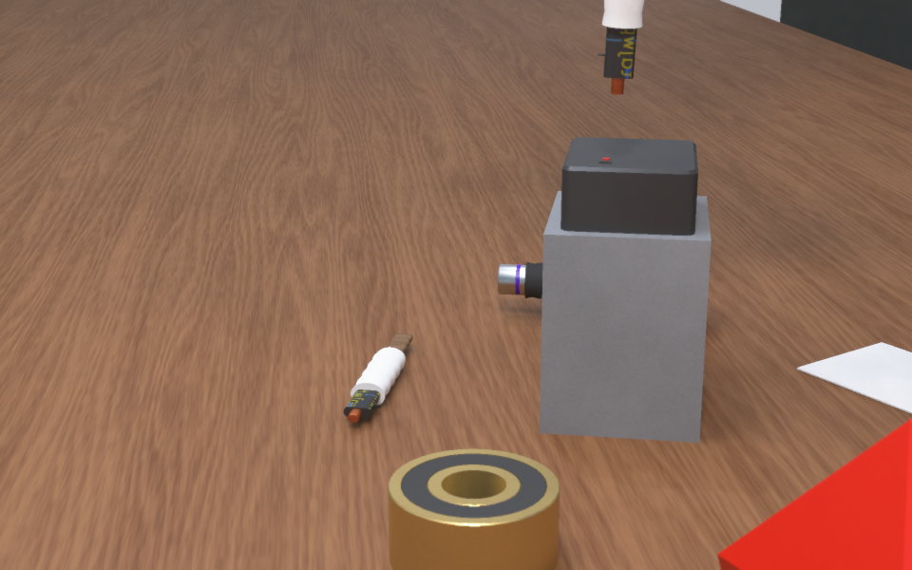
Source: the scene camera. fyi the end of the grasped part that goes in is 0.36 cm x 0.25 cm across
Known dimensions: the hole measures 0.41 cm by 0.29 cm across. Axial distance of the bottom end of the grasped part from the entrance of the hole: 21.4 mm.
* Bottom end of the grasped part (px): (617, 93)
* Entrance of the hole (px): (605, 162)
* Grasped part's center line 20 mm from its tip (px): (622, 21)
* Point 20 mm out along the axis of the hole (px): (607, 93)
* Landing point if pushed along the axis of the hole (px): (614, 169)
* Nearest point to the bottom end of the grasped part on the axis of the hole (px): (607, 88)
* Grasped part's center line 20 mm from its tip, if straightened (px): (619, 20)

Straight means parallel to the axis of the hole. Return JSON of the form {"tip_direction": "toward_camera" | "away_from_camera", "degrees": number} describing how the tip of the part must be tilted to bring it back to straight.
{"tip_direction": "toward_camera", "degrees": 5}

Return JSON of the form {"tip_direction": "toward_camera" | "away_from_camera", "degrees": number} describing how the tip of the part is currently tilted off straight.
{"tip_direction": "away_from_camera", "degrees": 5}

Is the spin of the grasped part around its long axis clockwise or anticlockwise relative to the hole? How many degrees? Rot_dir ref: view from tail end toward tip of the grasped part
Can't tell exactly from this view: somewhere between 29° clockwise and 7° anticlockwise. A closer look or another angle would help.

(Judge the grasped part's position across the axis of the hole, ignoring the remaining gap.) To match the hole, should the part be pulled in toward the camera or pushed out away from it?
Pushed out

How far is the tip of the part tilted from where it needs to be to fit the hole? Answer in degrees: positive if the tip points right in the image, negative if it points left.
-2°

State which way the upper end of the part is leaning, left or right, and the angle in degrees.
Right, 2 degrees
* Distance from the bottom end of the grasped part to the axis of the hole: 8 mm
